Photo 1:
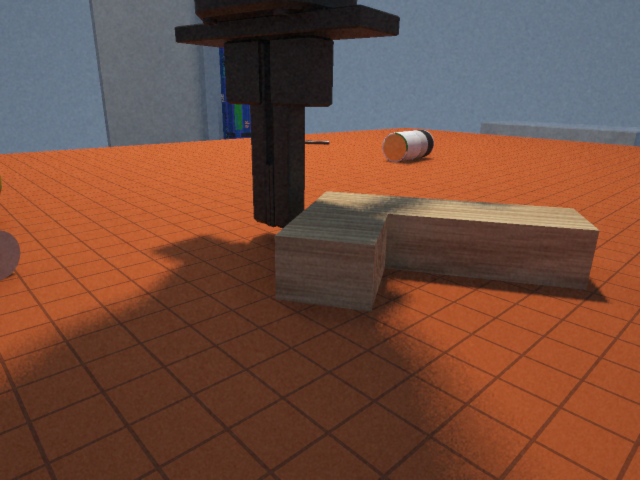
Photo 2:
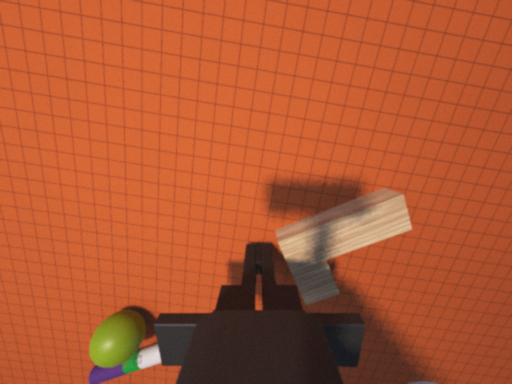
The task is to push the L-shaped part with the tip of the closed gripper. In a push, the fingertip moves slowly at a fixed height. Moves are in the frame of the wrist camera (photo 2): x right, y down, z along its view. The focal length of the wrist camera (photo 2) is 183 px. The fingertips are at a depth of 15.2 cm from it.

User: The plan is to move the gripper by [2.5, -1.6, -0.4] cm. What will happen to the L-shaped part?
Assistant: It slides, and turns clockwise by about 15° (seen from above).
